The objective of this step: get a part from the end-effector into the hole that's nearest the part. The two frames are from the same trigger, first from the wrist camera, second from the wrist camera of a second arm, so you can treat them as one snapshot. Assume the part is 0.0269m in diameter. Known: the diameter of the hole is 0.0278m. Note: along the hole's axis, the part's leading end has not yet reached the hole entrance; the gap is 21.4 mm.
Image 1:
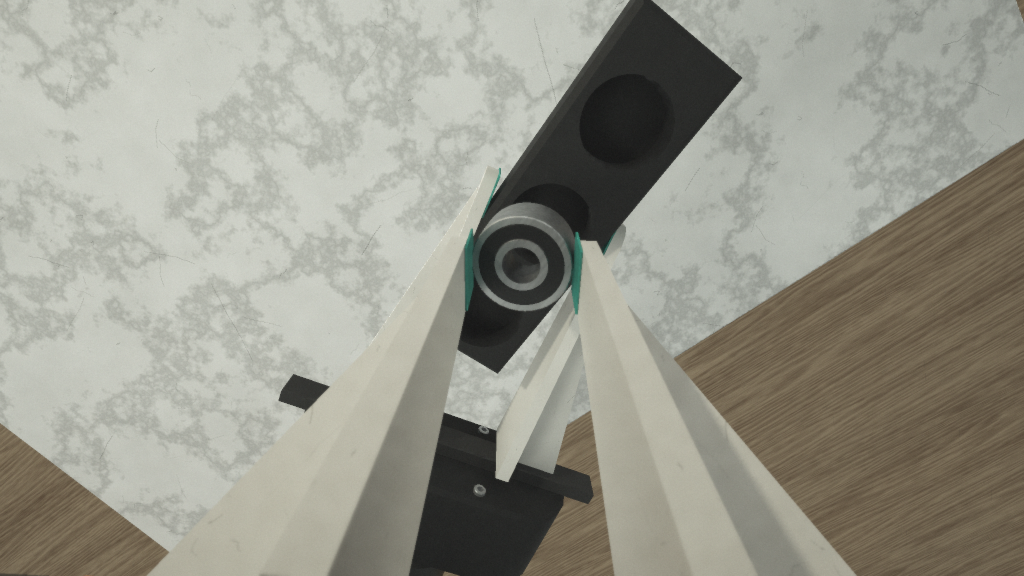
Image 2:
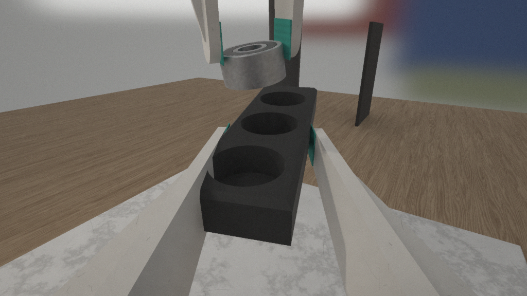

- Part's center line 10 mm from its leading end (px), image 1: (522, 261)
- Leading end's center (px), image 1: (528, 248)
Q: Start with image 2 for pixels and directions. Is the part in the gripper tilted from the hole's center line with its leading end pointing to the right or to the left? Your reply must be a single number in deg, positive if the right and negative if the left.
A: 8
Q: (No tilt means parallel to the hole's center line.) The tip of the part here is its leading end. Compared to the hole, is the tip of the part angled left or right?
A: Right.
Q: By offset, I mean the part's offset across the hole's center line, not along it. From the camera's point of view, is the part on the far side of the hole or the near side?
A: The near side
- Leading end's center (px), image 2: (255, 79)
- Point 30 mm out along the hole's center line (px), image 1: (552, 261)
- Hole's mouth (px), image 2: (269, 122)
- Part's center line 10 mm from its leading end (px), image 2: (251, 55)
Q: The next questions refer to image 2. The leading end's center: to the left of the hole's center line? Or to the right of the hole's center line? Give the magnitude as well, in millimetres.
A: 6 mm left
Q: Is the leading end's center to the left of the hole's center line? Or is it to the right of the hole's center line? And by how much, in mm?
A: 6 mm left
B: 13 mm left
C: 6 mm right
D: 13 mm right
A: A
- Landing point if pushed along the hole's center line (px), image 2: (256, 124)
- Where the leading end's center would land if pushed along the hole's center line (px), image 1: (528, 225)
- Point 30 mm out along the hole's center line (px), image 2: (269, 57)
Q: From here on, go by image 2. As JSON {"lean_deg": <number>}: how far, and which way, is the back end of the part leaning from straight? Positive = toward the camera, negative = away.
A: {"lean_deg": 3}
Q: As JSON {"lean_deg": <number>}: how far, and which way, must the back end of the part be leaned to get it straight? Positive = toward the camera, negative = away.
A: {"lean_deg": -3}
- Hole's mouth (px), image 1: (549, 226)
